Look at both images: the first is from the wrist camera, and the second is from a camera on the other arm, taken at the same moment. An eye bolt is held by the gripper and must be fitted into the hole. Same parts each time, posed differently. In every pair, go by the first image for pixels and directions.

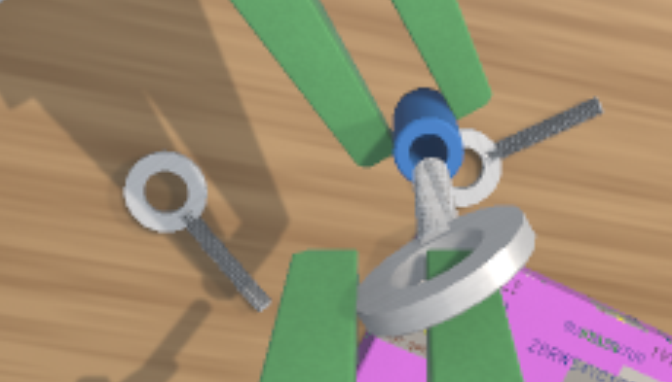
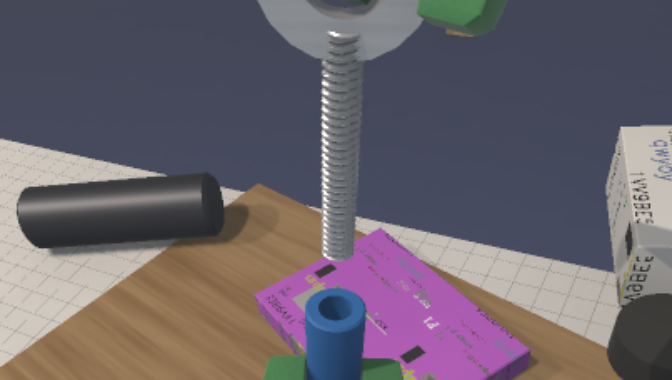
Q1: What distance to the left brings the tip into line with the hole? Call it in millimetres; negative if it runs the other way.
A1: 0.0
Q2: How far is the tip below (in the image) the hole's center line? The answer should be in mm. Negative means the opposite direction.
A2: 0.2
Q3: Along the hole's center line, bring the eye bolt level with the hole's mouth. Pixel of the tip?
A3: [428, 154]
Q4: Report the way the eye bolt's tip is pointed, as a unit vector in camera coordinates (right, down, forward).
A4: [-0.01, -0.36, 0.93]

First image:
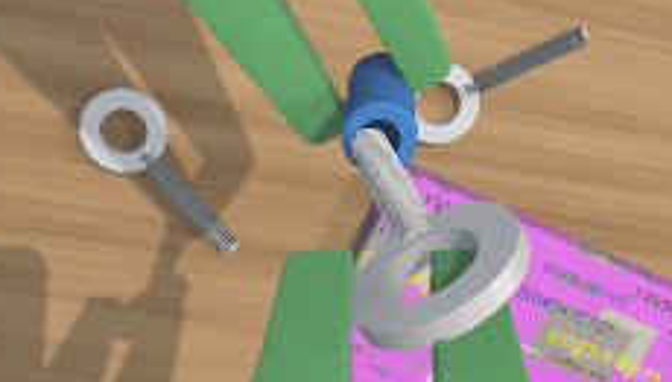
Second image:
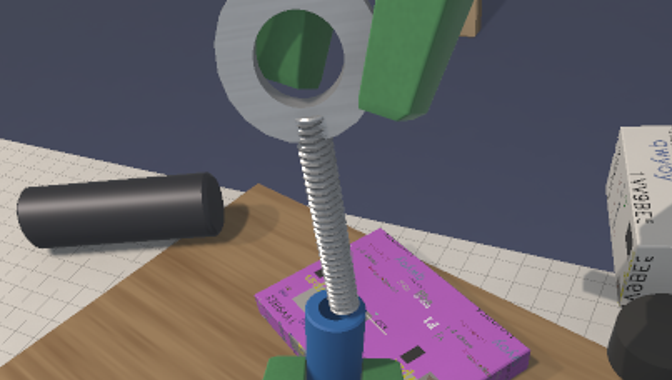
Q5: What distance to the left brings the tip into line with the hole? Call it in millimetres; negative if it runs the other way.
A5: -1.4
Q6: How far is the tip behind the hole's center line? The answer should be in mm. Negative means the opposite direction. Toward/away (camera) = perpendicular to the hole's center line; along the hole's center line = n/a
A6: 0.6
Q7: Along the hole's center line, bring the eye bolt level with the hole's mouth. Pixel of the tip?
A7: [369, 143]
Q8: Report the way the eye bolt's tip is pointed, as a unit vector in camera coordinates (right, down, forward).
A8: [-0.21, -0.47, 0.86]

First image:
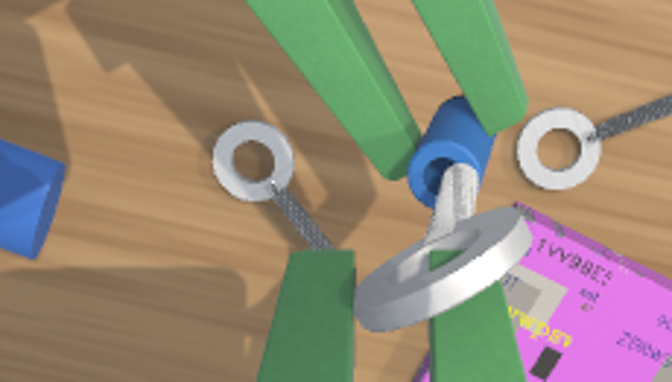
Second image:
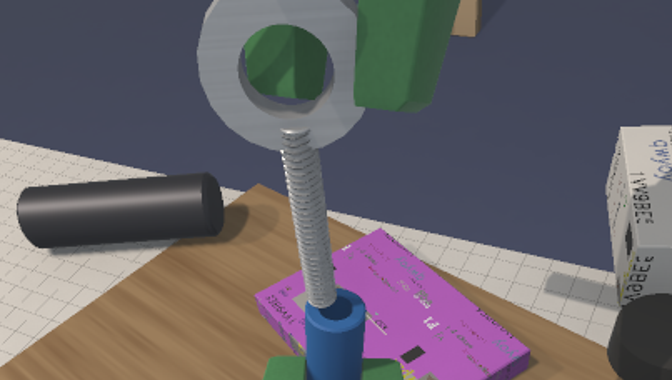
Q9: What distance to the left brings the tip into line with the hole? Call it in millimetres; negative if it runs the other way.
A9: 2.3
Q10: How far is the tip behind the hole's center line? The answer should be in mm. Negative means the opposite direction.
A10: -1.0
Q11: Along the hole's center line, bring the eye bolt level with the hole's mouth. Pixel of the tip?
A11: [462, 177]
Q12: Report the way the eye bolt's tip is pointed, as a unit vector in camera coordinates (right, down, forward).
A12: [0.10, -0.34, 0.94]

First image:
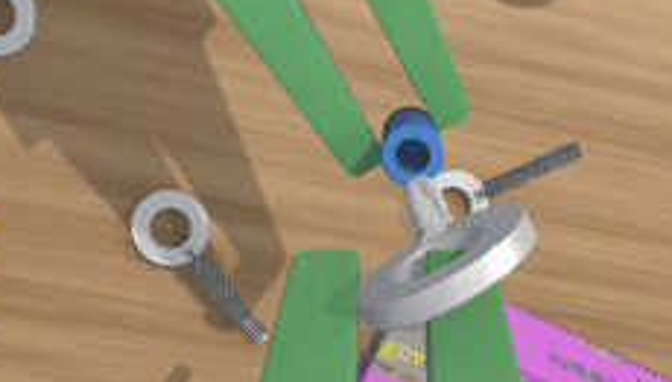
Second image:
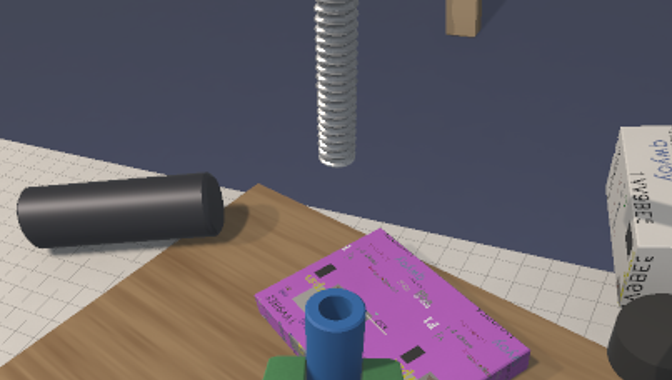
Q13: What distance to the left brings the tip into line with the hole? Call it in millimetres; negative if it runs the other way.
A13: 0.9
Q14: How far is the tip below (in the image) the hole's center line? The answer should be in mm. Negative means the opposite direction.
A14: 1.1
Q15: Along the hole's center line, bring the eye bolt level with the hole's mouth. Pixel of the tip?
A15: [418, 162]
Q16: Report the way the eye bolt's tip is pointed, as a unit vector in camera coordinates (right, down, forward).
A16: [-0.04, -0.29, 0.96]

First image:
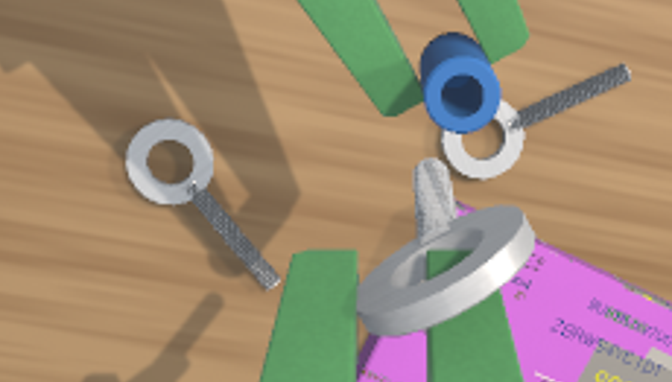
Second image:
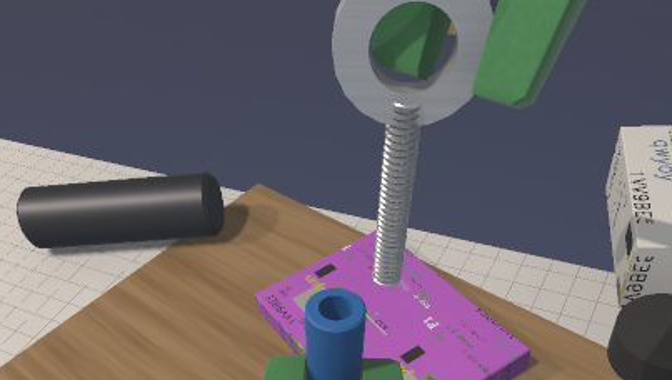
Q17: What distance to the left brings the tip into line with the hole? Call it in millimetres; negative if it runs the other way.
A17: -4.0
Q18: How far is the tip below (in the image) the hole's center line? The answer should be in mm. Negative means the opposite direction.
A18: 10.6
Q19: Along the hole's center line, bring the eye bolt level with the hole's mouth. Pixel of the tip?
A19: [431, 174]
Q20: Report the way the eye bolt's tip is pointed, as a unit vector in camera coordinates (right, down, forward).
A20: [-0.01, -0.36, 0.93]
